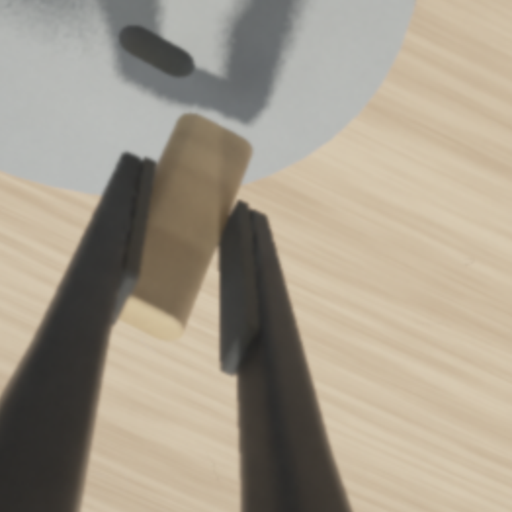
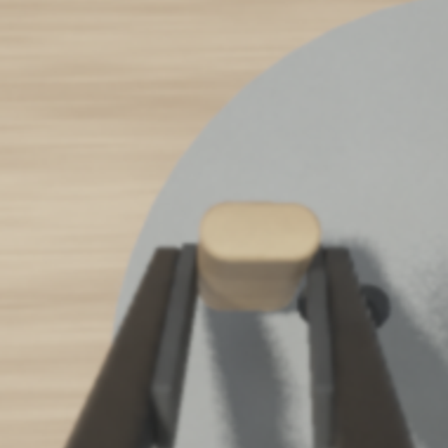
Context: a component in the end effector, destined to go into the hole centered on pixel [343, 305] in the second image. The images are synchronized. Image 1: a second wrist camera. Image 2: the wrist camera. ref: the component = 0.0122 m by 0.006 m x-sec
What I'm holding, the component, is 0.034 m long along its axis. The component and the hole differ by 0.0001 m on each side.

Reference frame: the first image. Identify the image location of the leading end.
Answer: (215, 136)
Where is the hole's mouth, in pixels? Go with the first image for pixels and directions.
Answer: (156, 51)
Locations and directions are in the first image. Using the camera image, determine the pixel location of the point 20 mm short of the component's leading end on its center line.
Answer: (172, 237)
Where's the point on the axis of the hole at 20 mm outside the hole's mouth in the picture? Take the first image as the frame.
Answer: (115, 144)
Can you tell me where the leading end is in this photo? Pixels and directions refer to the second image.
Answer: (246, 287)
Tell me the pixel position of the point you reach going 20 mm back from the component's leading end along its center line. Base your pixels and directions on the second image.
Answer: (254, 256)
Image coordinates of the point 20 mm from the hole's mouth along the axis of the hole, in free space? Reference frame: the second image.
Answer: (357, 282)
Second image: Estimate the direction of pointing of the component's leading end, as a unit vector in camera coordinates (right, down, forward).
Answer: [-0.07, 0.19, 0.98]
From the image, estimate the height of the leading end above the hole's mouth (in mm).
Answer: 9.3
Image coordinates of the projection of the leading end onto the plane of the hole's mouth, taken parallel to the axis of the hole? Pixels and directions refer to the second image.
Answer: (245, 297)
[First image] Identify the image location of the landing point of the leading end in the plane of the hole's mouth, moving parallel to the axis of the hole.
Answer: (230, 94)
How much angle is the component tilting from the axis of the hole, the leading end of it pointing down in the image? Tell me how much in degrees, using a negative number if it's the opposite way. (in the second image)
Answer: 1
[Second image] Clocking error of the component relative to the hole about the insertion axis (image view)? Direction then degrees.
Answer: CCW 3 deg
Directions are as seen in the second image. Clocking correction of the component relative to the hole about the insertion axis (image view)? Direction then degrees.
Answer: CW 3 deg
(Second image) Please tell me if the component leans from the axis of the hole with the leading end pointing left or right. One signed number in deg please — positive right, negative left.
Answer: -2
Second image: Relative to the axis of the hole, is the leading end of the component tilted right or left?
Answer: left
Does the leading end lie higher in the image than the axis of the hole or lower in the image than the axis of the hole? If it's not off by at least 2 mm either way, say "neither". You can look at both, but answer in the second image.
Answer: neither
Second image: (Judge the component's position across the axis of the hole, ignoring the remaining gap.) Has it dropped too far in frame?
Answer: No
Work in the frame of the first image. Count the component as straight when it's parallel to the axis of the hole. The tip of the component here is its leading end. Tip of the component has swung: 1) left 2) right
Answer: 2
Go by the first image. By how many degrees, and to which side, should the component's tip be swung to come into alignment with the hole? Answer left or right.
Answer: 2 degrees, left
